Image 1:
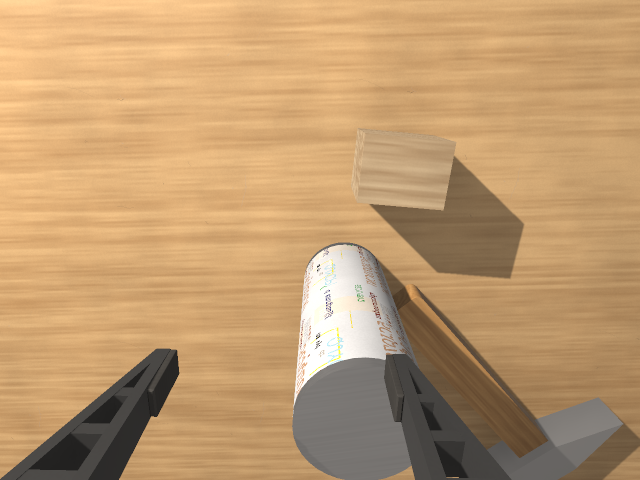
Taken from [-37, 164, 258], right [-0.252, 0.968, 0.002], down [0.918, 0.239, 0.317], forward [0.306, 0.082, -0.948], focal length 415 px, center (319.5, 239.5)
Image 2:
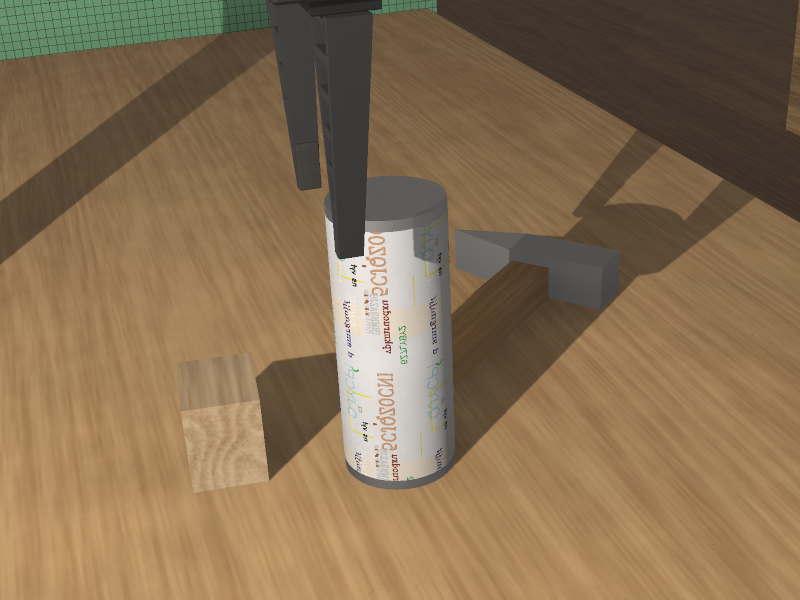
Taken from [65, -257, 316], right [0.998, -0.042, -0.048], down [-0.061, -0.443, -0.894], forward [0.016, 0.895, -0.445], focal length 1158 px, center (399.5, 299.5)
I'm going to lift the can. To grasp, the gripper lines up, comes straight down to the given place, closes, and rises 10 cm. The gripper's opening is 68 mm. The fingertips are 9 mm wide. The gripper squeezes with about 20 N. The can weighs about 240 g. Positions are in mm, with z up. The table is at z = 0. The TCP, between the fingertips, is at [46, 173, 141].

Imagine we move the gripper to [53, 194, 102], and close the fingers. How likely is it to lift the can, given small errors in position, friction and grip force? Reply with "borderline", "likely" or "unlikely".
unlikely

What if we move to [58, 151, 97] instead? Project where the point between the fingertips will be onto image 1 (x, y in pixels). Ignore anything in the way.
[233, 317]

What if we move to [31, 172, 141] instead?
[289, 326]
